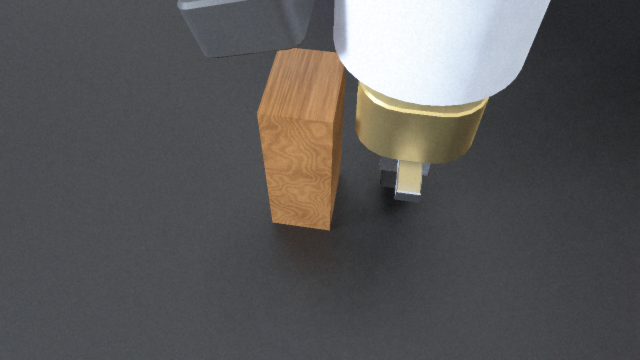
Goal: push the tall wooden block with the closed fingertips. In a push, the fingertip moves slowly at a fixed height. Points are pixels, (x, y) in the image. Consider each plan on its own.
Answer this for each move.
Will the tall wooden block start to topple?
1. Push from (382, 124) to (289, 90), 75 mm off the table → Yes.
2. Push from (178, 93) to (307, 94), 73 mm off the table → Yes.
